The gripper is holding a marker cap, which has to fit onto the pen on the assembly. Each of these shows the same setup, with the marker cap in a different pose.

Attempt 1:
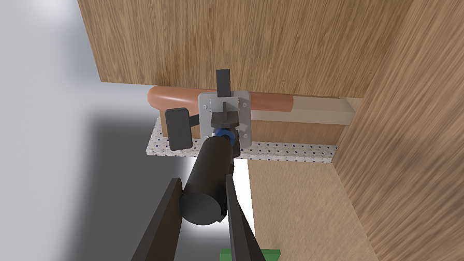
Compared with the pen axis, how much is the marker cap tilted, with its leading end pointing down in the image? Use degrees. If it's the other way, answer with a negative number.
-18

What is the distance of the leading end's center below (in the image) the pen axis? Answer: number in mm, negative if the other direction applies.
0.6
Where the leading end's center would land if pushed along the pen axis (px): (218, 144)
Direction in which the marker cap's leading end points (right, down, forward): [0.11, -0.46, 0.88]

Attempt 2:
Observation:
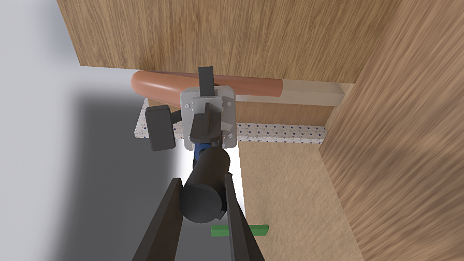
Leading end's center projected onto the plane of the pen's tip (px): (215, 159)
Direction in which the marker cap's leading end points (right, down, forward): [0.07, -0.25, 0.97]

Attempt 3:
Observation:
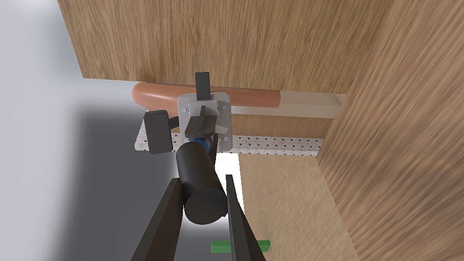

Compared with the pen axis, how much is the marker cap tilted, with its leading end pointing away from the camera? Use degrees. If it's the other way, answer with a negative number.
-6

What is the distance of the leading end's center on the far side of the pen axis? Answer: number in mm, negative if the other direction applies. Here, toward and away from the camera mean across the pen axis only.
-1.6
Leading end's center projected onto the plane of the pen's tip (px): (193, 150)
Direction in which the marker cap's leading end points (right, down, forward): [-0.28, -0.35, 0.89]

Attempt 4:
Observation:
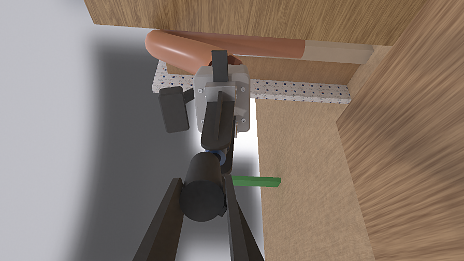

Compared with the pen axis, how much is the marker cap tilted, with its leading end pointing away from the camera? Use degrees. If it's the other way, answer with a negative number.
18

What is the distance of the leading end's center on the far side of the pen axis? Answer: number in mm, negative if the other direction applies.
-1.8
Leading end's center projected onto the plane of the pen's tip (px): (205, 163)
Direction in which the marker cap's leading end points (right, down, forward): [-0.08, -0.15, 0.99]

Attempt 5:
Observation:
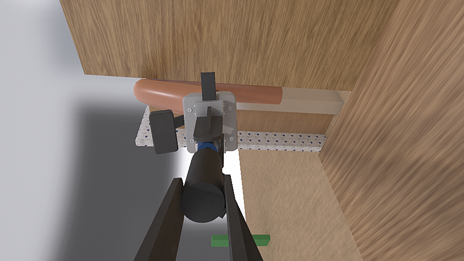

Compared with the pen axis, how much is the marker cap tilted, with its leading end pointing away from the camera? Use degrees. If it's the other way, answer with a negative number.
0

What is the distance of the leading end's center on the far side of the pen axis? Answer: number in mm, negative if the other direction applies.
0.0
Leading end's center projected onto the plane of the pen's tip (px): (206, 157)
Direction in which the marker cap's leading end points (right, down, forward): [-0.06, -0.22, 0.97]

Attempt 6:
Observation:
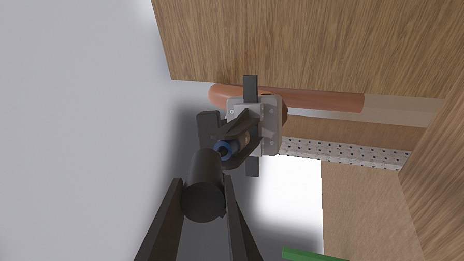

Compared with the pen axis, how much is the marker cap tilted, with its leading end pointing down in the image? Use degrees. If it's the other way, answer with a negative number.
-1

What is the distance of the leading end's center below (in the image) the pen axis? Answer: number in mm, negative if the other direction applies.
0.4
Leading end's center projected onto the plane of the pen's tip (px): (214, 155)
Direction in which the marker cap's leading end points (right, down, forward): [-0.06, -0.22, 0.97]
